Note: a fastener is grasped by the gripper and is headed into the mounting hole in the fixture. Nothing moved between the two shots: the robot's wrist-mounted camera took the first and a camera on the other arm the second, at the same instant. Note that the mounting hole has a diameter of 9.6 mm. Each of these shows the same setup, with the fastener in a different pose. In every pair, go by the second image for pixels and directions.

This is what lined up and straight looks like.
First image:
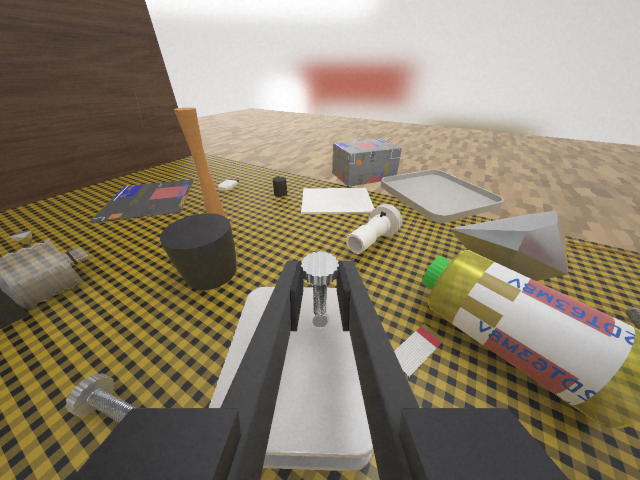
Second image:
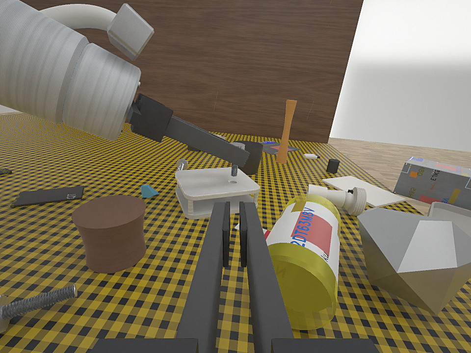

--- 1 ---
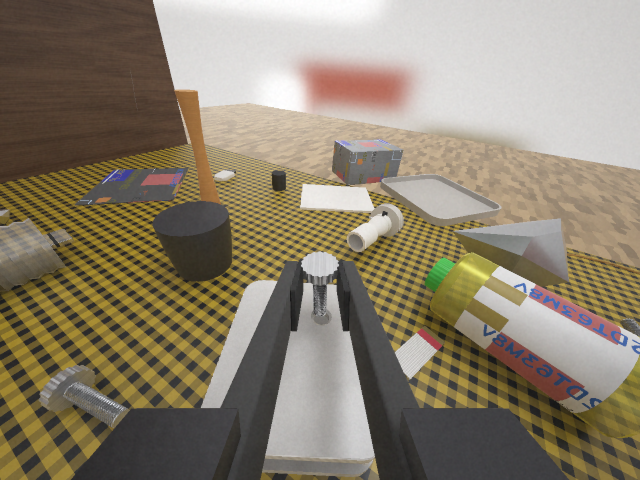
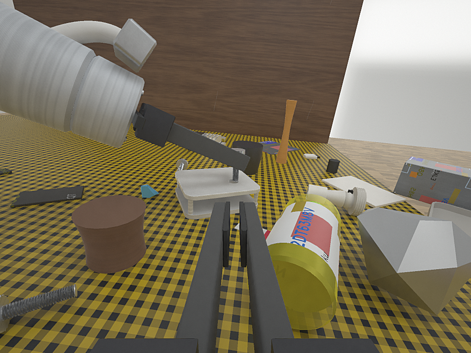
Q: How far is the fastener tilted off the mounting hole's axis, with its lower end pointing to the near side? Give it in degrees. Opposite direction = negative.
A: 3

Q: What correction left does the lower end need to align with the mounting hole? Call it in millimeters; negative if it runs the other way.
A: 2.2

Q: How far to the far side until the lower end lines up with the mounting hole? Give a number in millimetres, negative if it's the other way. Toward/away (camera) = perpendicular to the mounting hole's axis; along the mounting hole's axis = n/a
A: -2.1

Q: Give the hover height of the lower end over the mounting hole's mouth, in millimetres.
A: 0.4

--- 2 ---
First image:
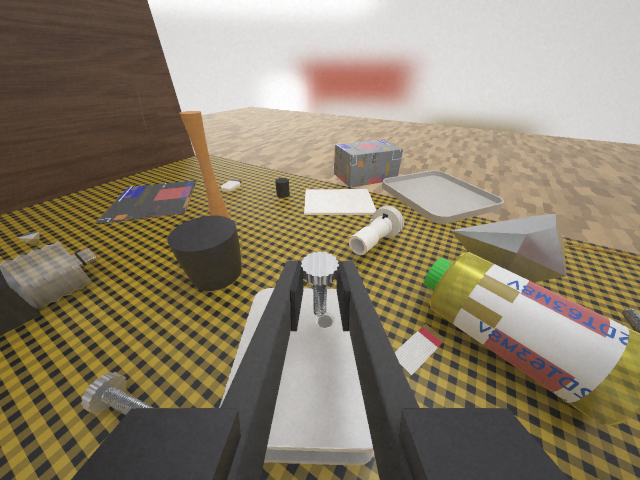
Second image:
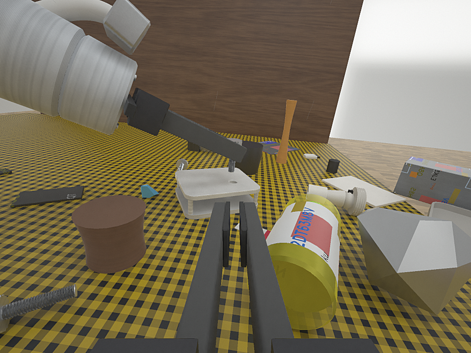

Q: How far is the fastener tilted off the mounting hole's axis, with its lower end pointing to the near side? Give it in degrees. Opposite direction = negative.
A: 0

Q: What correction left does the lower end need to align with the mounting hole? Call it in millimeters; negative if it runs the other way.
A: -3.8

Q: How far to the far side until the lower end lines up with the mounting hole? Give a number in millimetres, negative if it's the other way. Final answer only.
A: -1.8

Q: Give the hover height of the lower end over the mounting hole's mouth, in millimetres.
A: 11.8
